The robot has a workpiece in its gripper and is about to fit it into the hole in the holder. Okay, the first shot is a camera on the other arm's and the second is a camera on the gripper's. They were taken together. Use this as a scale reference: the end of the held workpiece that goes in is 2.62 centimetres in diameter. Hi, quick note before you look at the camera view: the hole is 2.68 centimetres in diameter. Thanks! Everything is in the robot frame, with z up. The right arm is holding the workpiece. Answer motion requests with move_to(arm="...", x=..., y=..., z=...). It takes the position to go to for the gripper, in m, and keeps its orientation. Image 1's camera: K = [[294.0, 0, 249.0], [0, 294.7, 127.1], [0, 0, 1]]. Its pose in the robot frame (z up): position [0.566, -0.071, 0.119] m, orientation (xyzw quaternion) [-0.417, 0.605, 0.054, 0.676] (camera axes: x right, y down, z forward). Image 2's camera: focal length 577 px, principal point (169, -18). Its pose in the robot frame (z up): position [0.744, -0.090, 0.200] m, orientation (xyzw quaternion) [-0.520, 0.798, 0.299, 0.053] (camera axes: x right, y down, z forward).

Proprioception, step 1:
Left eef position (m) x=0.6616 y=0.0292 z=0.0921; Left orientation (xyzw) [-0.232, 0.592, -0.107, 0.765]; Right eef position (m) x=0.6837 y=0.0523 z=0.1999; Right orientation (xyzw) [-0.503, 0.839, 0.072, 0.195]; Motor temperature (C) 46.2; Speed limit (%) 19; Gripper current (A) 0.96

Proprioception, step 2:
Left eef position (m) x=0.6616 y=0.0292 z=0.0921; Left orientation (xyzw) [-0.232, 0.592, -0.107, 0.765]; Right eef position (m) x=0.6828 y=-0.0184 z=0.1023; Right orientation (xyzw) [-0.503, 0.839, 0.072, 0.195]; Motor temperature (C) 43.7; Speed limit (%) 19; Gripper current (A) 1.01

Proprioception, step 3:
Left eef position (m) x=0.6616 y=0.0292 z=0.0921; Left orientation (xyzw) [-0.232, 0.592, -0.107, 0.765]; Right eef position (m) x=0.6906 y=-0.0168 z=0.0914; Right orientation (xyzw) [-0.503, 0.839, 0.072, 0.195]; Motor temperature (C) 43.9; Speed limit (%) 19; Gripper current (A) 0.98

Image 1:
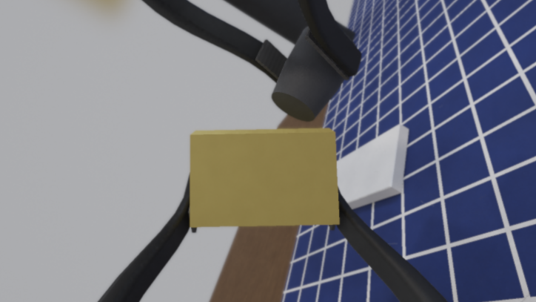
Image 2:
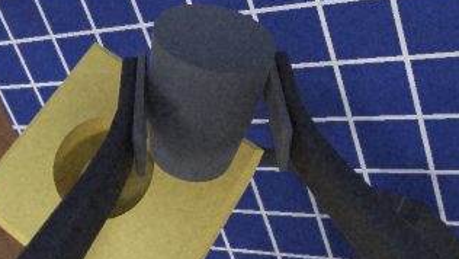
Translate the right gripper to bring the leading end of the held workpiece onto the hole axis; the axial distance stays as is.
move_to(arm="right", x=0.6997, y=0.0020, z=0.1012)
